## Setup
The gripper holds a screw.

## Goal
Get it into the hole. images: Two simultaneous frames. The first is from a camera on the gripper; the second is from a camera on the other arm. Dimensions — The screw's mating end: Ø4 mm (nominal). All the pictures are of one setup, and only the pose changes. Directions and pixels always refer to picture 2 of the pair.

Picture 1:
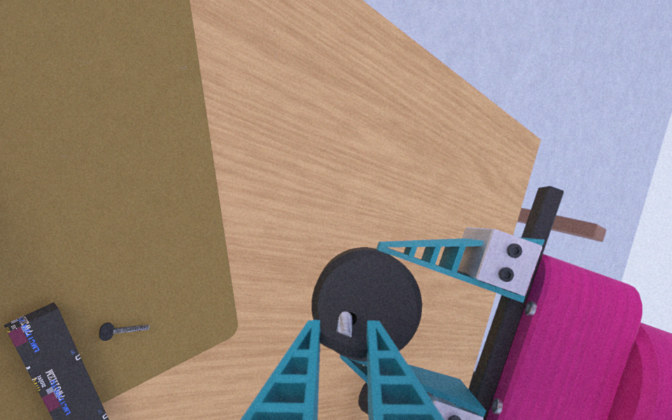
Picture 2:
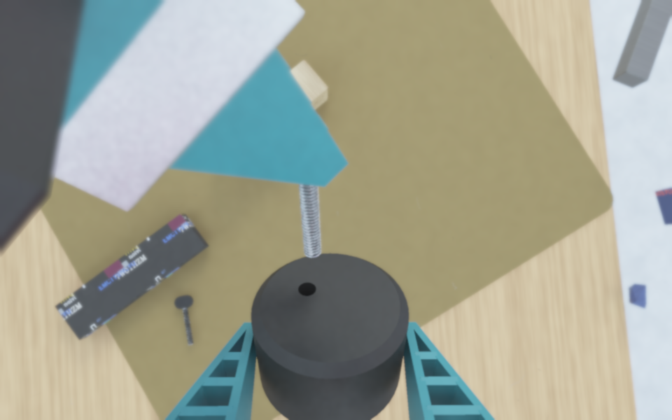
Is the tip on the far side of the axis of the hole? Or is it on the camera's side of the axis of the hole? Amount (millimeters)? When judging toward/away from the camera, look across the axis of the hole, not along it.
2.1 mm to the far side

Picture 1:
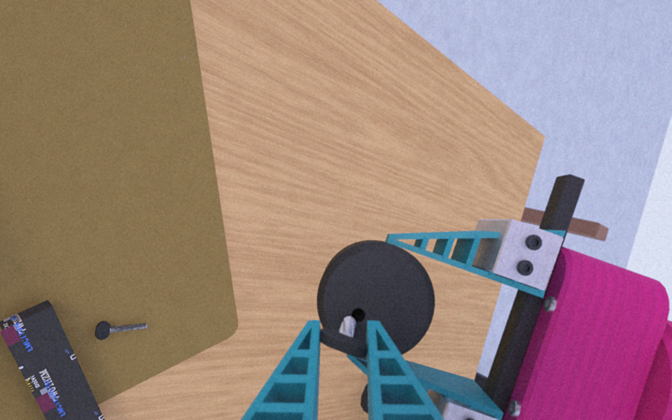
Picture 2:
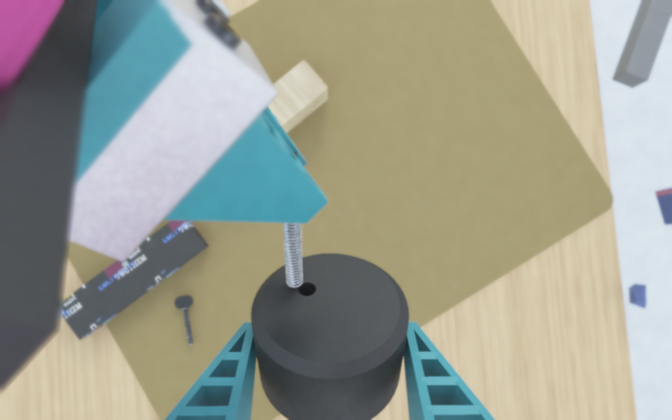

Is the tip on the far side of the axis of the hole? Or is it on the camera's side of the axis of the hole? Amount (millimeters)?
2.2 mm to the far side

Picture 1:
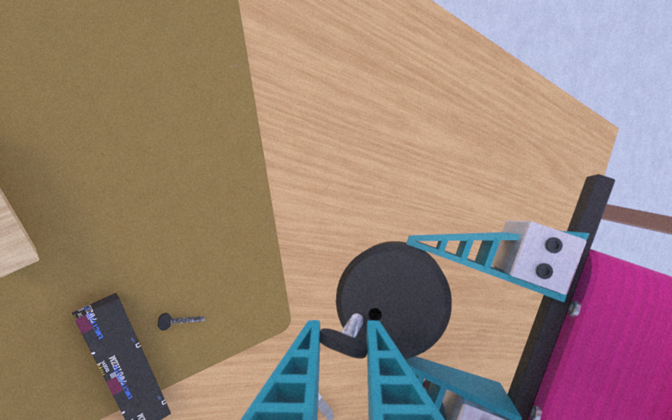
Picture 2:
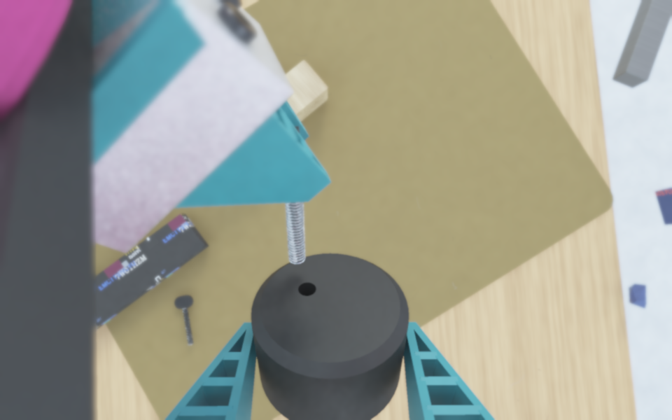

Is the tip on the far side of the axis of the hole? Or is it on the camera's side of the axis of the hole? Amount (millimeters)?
4.7 mm to the far side

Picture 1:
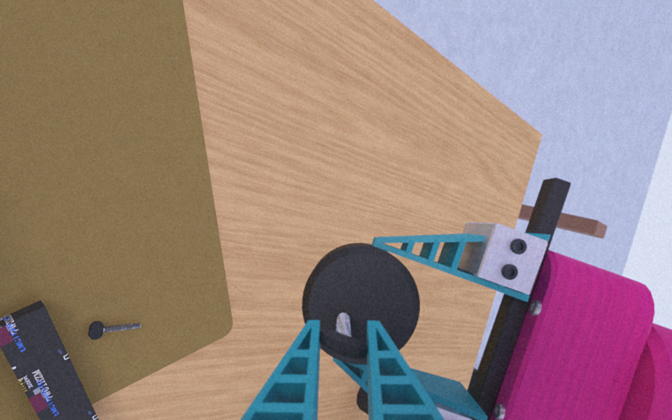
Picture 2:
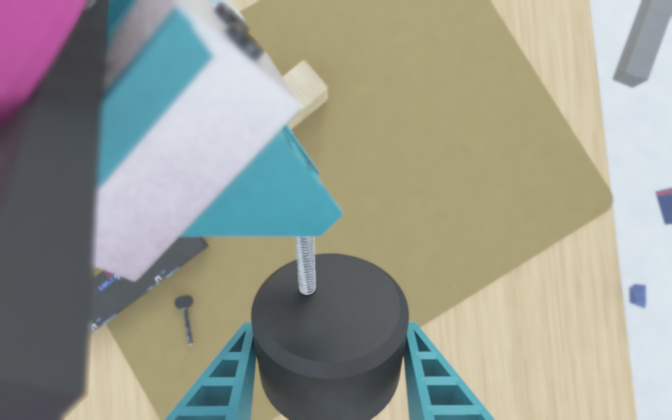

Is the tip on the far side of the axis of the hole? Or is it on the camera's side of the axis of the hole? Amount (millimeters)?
0.0 mm
